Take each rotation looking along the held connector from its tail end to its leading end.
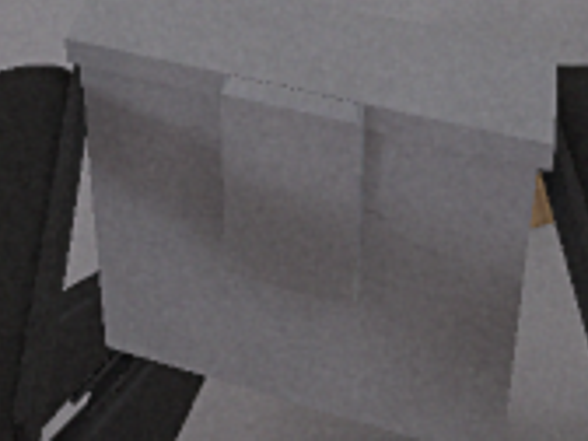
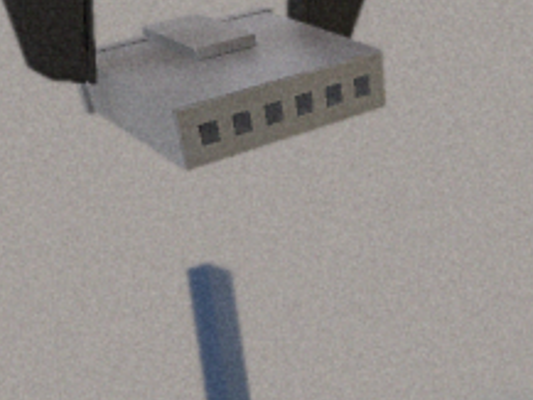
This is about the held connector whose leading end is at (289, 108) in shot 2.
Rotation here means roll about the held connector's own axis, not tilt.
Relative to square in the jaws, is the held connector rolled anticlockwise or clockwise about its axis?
Clockwise
